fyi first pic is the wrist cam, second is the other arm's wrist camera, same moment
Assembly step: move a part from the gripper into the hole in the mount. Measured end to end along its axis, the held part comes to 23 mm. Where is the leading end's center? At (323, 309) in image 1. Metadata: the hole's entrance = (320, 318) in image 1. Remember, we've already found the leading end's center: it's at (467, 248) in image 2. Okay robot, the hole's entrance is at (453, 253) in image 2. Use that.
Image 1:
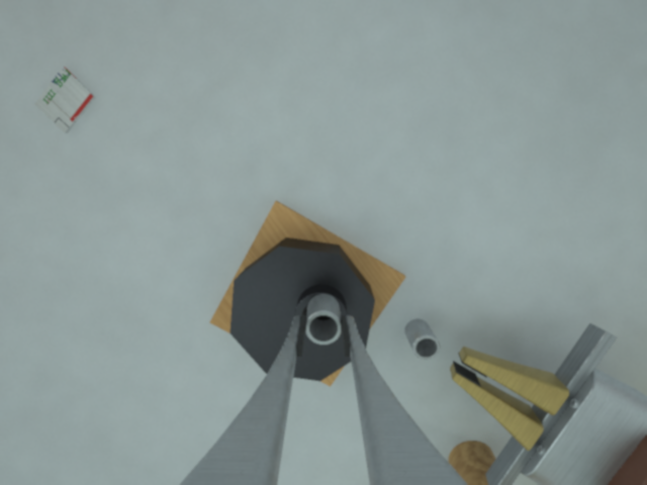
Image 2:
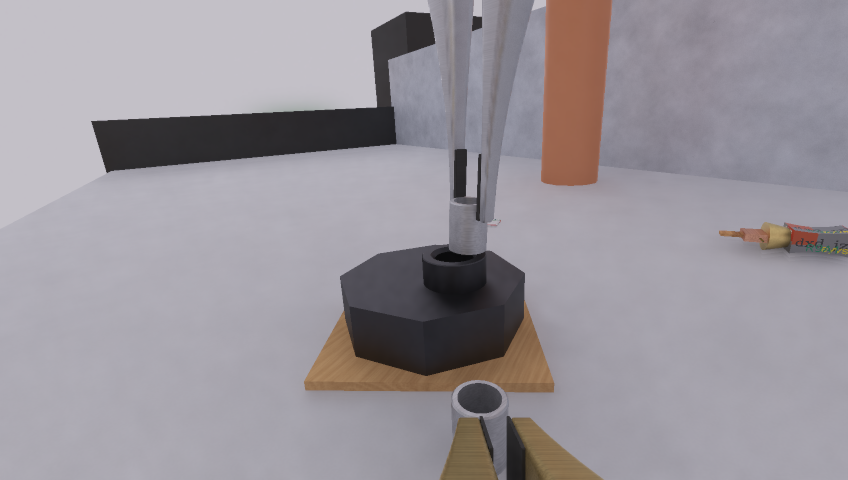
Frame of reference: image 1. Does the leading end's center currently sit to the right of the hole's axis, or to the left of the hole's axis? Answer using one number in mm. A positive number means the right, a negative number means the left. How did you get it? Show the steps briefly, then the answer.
Leading end at (323, 309), hole at (320, 318)
Gap along the axis ≈ 2.0 mm
Pushed straight in, it lands at (323, 307)
Its miss has a component of 2.0 px to the right
Scale that way ≈ 1.74 px/mm
Offset = 2.0 / 1.74 = 1.1 mm
=> +1.1
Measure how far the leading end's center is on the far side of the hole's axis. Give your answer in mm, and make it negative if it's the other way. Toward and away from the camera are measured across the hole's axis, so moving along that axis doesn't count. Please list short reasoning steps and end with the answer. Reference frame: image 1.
Image 1: leading end at (323, 309), hole at (320, 318)
Image 2: leading end at (467, 248), hole at (453, 253)
Let g be the gap along the axis, d the offset away from image 1's camera, and s the offset to the right in image 1
s ≈ 1.1 mm
In image 1 it looks -5.1 mm out along the axis: 0.46 g + 0.89 d - 0.01 s = -5.1
In image 2 it looks 2.5 mm out along the axis: 0.94 g - 0.14 d - 0.31 s = 2.5
Solving: g = 2.0 mm, d = -6.8 mm
=> -6.8
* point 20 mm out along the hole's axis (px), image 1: (319, 336)
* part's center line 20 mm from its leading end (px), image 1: (323, 325)
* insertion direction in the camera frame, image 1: [0.03, -0.23, 0.97]
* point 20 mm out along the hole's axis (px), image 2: (452, 213)
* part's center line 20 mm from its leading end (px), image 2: (468, 207)
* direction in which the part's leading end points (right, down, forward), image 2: [0.01, 0.95, 0.32]
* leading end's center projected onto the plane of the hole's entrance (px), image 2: (467, 252)
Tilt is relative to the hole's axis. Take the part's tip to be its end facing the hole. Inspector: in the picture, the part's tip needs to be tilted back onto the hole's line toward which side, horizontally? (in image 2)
Right
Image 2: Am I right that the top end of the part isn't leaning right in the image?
No
